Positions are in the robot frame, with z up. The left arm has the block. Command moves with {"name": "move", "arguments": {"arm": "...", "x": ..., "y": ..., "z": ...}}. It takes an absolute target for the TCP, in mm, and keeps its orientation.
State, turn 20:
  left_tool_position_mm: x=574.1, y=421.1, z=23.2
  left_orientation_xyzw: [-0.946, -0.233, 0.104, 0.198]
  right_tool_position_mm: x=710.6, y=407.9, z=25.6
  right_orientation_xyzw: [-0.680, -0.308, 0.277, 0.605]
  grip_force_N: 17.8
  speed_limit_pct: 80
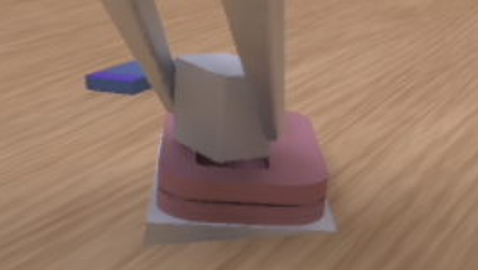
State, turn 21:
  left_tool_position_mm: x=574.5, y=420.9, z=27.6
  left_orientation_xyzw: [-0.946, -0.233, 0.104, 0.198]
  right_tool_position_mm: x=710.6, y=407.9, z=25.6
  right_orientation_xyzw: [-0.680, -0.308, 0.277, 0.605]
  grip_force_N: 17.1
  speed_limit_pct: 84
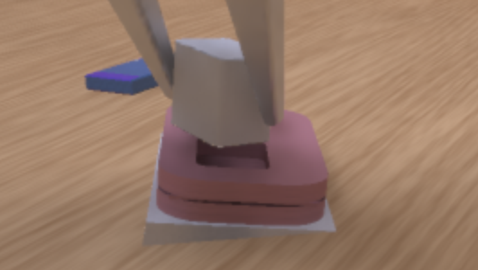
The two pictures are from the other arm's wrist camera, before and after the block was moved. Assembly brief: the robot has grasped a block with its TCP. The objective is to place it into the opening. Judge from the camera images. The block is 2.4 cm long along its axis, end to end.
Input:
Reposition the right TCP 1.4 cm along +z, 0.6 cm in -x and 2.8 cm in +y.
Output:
{"name": "move", "arguments": {"arm": "right", "x": 704.6, "y": 435.9, "z": 39.6}}
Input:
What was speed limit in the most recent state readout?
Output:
84%
